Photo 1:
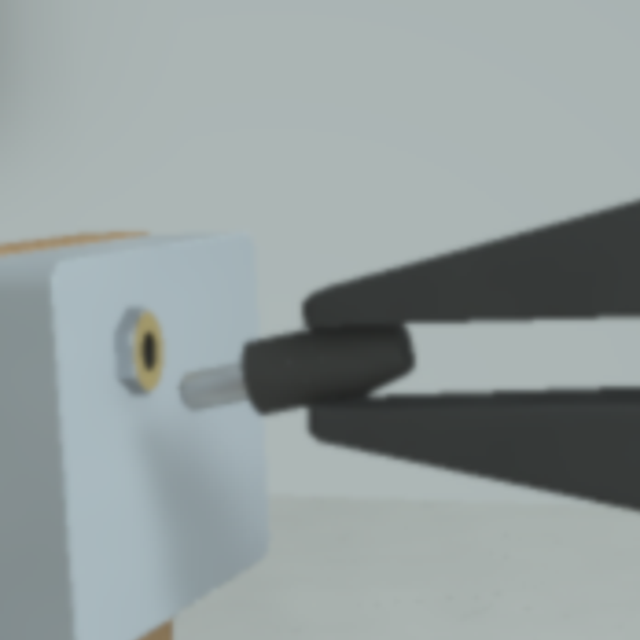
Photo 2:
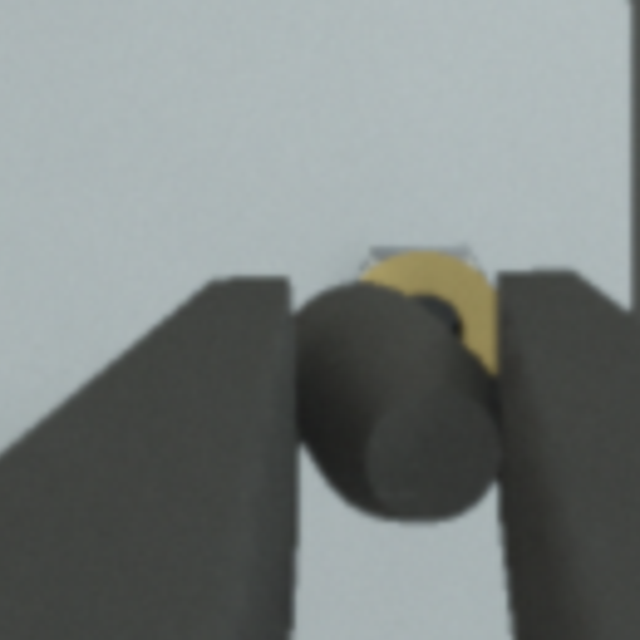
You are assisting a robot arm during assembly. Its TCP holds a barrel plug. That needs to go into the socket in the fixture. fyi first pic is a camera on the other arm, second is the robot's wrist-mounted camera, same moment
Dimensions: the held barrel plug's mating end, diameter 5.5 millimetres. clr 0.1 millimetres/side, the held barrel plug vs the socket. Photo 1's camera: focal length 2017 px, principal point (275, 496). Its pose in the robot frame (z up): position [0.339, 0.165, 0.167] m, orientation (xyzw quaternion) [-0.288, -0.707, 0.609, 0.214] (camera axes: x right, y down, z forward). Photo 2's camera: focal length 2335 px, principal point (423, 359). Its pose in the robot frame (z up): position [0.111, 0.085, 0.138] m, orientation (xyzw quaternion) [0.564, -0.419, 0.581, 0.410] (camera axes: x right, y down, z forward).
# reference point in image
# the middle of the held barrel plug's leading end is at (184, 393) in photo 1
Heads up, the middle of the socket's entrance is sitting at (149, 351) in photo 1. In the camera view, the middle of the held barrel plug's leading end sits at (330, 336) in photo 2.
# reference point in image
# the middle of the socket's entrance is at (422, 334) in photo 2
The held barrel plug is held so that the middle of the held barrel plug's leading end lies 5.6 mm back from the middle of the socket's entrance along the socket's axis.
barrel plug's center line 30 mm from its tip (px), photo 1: (384, 352)
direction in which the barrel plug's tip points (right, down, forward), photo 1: [-0.92, 0.17, 0.34]
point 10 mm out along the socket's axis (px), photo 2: (425, 366)
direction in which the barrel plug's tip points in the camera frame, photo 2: [-0.20, -0.19, 0.96]
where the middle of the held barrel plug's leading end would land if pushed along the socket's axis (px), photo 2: (332, 319)
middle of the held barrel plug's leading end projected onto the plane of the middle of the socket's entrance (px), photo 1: (148, 393)
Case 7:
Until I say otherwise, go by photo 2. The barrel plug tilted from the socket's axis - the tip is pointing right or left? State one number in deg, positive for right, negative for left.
-10
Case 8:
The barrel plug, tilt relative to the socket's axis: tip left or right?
left
